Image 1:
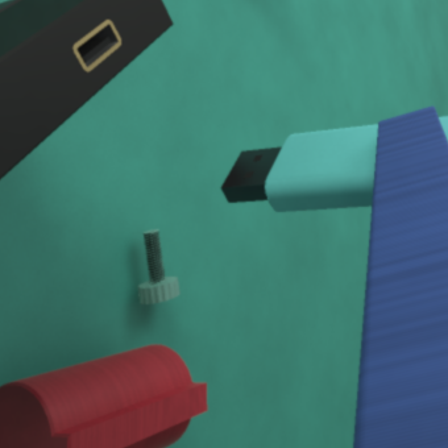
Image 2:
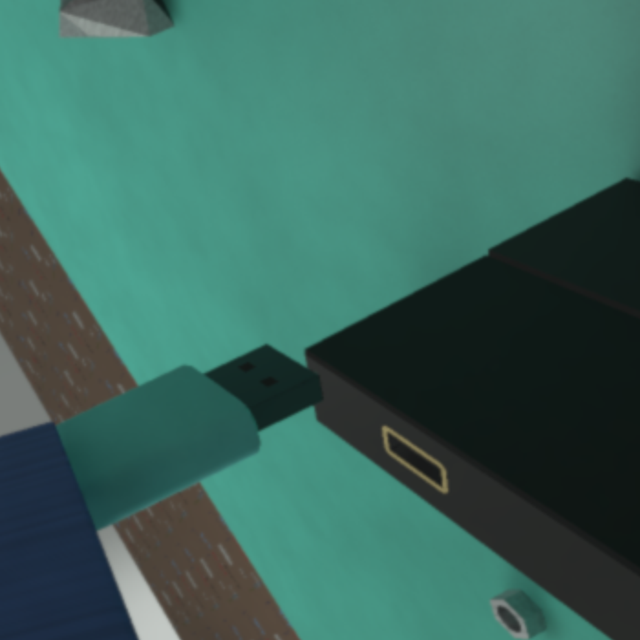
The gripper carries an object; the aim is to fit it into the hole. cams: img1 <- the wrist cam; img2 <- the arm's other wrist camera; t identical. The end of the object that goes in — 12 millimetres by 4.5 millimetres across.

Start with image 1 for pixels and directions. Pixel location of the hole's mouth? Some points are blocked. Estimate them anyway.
x=98, y=44
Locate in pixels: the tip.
x=234, y=176
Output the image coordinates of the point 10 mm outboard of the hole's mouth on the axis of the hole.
x=133, y=35
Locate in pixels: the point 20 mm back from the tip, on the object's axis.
x=317, y=168
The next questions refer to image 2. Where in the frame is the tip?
x=295, y=370
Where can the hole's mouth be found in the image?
x=414, y=458
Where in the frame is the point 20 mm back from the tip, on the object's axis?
x=172, y=429
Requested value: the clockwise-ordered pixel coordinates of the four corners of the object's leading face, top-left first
x=266, y=342, x=320, y=374, x=324, y=400, x=271, y=367
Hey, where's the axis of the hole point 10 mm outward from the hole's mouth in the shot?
x=363, y=485
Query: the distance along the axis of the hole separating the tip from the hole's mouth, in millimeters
21.6
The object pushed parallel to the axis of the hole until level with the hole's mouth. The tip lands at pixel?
x=423, y=303
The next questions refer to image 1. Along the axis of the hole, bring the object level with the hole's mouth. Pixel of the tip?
x=156, y=186
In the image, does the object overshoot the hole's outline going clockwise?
No.
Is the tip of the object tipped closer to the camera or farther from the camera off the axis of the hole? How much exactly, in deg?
1 deg closer
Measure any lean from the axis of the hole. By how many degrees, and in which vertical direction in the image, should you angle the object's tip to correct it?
2° down
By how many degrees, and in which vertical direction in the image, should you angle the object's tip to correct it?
2° down
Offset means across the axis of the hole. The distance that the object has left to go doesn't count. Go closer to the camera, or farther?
Closer.
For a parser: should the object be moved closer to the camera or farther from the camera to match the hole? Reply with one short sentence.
It should be moved closer to the camera.
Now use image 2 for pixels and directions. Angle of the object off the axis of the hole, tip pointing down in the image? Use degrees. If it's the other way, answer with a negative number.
+2
